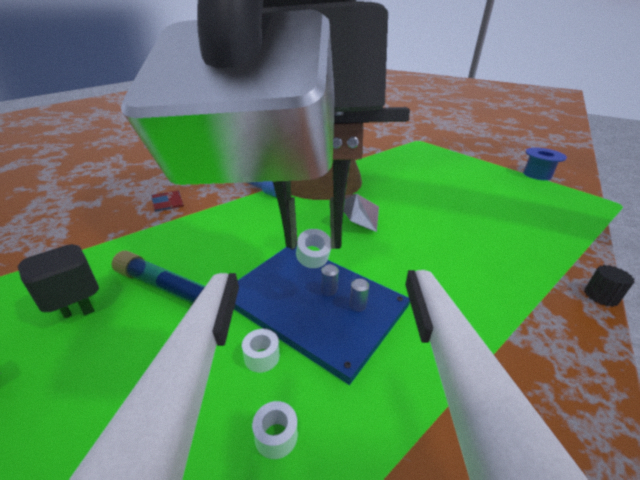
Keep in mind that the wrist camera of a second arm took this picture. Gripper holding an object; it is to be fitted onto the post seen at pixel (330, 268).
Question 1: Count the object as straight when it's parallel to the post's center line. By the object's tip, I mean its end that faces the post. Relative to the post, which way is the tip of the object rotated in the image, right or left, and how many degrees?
Left, 7 degrees
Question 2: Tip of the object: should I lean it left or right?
Right.
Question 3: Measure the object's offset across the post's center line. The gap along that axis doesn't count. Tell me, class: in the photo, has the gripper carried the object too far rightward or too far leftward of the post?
It has carried it too far leftward.
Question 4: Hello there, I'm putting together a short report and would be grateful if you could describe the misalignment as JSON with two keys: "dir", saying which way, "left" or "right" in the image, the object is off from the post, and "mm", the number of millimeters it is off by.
{"dir": "left", "mm": 11.6}
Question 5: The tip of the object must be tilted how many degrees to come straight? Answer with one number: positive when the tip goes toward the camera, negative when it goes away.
+21°
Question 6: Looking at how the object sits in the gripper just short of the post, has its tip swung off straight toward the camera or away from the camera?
Its tip has swung 21° away from the camera.
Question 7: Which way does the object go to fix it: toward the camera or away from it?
Away from the camera, 5.7 mm.
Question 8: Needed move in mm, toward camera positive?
-5.7 mm
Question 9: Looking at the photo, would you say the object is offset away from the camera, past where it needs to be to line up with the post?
No
